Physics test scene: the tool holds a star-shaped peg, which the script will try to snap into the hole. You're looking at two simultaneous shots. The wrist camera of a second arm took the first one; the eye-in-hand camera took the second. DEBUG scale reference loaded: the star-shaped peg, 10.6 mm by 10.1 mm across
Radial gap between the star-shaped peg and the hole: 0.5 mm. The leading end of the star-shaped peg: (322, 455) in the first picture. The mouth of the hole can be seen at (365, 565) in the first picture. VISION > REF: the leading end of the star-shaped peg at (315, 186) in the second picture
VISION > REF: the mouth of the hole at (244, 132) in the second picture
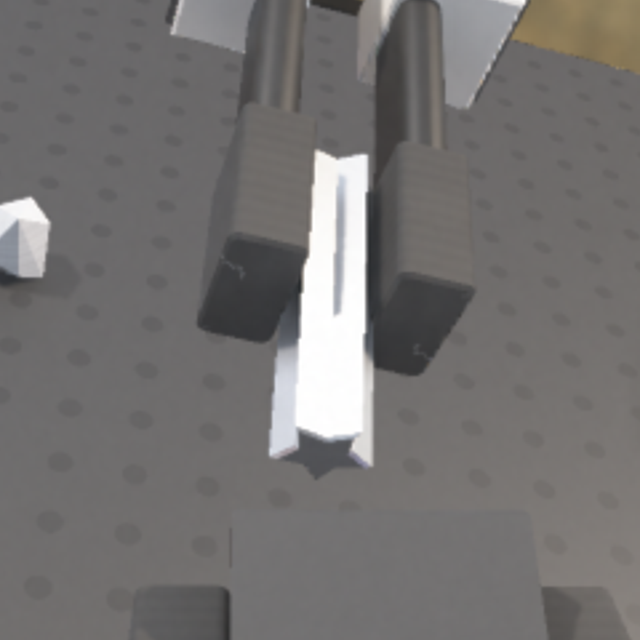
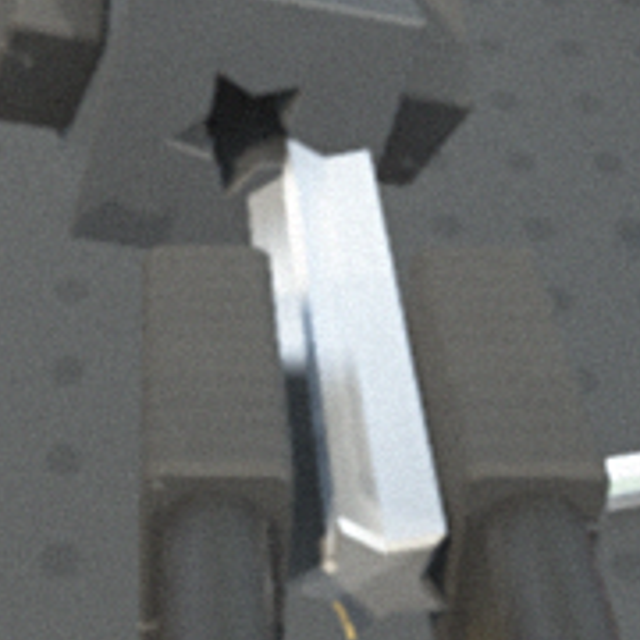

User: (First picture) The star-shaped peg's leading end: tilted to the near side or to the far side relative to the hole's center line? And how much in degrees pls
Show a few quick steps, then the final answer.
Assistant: Leading end at (322, 455)
30 mm back along its center line: (331, 238)
If it were straight, that would be at (312, 221)
The difference has a component of 16.5 px to the far side
At about 5.26 px/mm, that's 16.5 / 5.26 = 3.1 mm
Its tail end leans asin(3.1 / 30) = 6° that way, so its leading end points to the near side
So: 6° to the near side

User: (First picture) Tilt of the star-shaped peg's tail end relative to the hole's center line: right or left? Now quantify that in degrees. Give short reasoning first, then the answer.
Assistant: Leading end at (322, 455)
30 mm back along its center line: (331, 238)
If it were straight, that would be at (312, 221)
The difference has a component of 17.9 px right
At about 8.66 px/mm, that's 17.9 / 8.66 = 2.1 mm
Its tail end leans asin(2.1 / 30) = 4° that way, so its leading end points left
So: 4° right

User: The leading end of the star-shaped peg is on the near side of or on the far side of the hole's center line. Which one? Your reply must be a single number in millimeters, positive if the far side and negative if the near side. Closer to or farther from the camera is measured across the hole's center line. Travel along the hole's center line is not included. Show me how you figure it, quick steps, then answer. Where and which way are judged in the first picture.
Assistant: The first picture: leading end at (322, 455), hole at (365, 565)
The second picture: leading end at (315, 186), hole at (244, 132)
Let g be the gap along the axis, d the offset away from the first picture's camera, and s the offset to the right in the first picture
s ≈ -3.7 mm
In the first picture it looks 11.2 mm out along the axis: 0.93 g - 0.36 d - 0.01 s = 11.2
In the second picture it looks 5.9 mm out along the axis: 0.51 g + 0.7 d - 0.5 s = 5.9
Solving: g = 11.1 mm, d = -2.3 mm
So: -2.3
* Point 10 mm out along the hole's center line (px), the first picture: (360, 473)
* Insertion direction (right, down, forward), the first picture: [0.00, 0.85, -0.53]
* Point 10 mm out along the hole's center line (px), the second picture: (262, 192)
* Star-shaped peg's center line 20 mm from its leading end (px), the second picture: (339, 351)
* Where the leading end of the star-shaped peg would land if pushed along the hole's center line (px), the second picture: (291, 121)
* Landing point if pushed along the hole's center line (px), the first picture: (326, 558)

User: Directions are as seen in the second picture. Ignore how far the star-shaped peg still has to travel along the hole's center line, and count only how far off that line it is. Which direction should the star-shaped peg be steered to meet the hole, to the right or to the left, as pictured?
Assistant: It should be steered to the left.
